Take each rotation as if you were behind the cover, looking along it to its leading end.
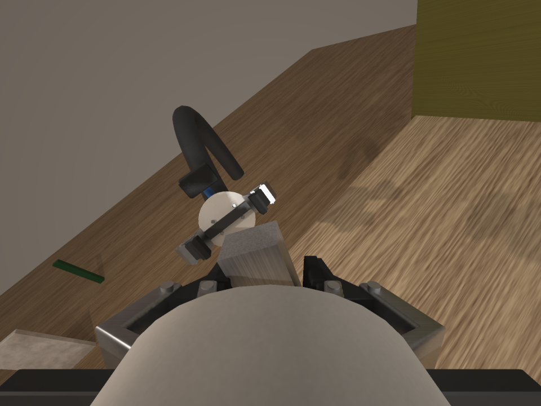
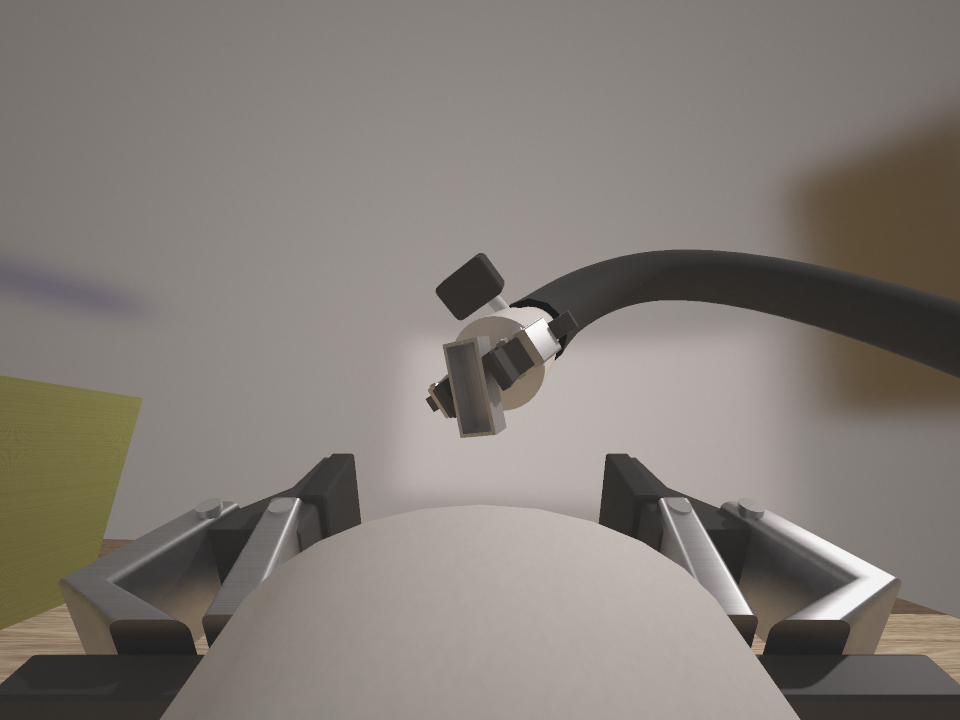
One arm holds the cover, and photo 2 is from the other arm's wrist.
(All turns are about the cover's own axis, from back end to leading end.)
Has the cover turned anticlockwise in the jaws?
Yes
